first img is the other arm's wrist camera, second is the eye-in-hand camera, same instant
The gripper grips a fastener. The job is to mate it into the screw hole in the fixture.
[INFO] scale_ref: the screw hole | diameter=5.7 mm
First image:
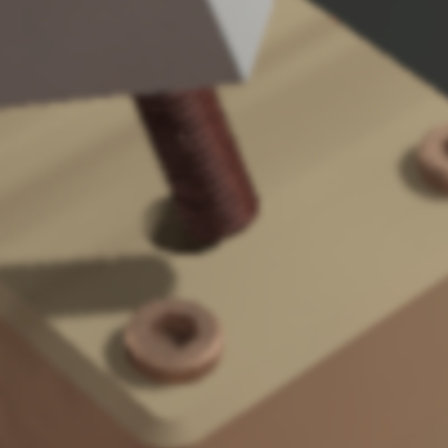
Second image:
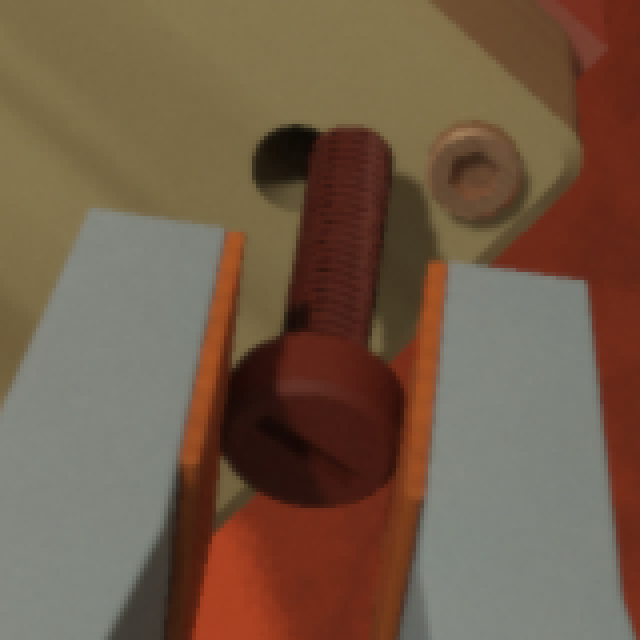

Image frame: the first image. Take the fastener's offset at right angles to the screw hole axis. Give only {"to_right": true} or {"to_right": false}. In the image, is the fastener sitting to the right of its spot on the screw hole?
{"to_right": true}
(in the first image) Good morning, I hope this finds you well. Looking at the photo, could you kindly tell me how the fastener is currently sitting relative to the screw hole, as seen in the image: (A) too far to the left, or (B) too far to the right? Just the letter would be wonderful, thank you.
B
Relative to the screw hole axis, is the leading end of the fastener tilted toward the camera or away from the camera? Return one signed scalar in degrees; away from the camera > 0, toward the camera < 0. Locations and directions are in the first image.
-4
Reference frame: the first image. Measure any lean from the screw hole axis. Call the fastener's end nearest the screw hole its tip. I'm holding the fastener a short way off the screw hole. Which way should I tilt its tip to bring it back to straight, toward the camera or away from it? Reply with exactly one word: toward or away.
away
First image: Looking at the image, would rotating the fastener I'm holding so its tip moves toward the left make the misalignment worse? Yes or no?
No
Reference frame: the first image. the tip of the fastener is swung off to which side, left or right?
right
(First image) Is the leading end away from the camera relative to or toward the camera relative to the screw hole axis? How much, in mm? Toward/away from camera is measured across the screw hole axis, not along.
Toward, 3.8 mm
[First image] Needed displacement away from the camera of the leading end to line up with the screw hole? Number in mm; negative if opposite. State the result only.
3.8
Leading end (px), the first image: [223, 216]
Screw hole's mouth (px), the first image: [184, 224]
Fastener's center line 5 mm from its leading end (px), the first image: [198, 154]
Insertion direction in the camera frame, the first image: [-0.05, 0.73, 0.68]
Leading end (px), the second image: [353, 154]
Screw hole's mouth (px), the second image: [297, 168]
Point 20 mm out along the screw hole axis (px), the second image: [267, 293]
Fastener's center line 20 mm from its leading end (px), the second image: [316, 397]
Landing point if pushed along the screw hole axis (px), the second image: [357, 130]
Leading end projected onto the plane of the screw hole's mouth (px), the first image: [219, 269]
